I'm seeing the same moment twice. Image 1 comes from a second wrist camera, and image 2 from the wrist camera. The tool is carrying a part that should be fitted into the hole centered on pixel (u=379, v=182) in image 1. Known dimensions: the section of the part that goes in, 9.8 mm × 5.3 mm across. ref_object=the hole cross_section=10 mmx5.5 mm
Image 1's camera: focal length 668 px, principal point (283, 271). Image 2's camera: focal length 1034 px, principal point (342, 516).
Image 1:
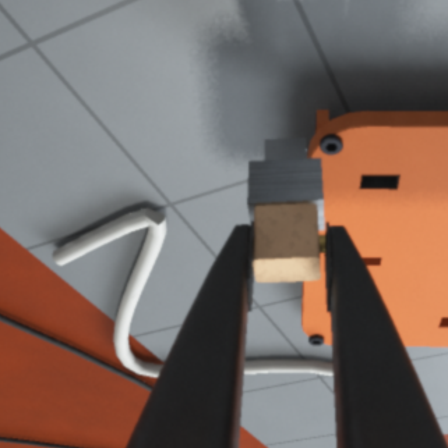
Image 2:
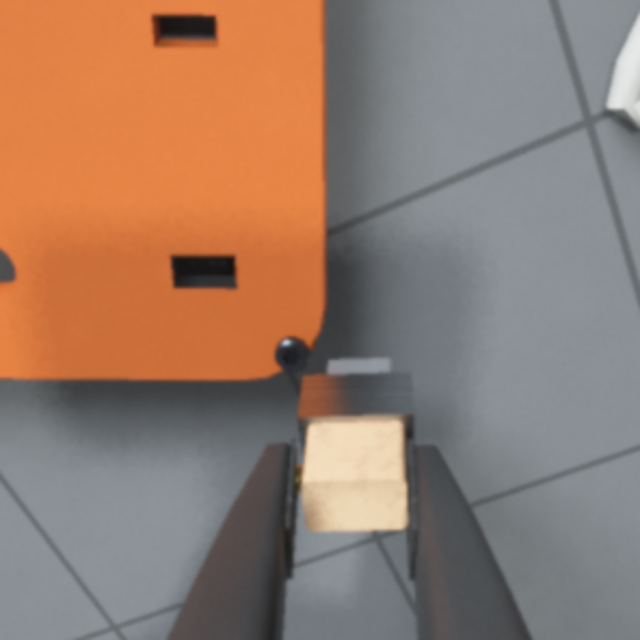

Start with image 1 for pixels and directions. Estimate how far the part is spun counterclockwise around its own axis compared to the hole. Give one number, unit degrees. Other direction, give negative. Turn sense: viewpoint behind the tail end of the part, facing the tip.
+3

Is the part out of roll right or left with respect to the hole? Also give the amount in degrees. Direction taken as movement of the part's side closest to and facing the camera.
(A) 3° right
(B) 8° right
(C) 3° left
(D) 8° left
C

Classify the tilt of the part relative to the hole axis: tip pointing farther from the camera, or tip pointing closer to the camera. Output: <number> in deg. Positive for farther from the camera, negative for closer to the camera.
0

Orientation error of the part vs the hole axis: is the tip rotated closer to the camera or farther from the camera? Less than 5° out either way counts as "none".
none

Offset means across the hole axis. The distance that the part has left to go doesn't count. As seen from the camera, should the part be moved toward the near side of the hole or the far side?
far

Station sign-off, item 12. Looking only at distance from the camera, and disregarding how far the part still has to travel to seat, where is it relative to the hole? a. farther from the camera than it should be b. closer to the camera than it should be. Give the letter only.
b

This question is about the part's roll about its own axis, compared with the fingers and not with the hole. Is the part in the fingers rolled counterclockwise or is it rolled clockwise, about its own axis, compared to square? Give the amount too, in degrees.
Counterclockwise, 3°
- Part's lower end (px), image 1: (285, 146)
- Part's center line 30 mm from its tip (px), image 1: (287, 244)
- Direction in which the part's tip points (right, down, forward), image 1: [-0.01, -0.81, 0.59]
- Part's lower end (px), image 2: (360, 373)
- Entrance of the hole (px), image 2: (204, 272)
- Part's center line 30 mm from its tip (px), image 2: (356, 477)
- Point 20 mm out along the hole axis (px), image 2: (186, 329)
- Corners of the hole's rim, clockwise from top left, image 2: (169, 254), (235, 255), (237, 289), (173, 288)
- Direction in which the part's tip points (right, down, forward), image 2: [0.03, -0.58, 0.81]
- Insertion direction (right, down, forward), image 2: [0.01, -0.59, 0.81]
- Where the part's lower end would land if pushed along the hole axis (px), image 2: (360, 363)
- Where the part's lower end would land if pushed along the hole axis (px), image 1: (286, 136)

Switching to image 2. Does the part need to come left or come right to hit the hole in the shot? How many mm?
Left, 26 mm
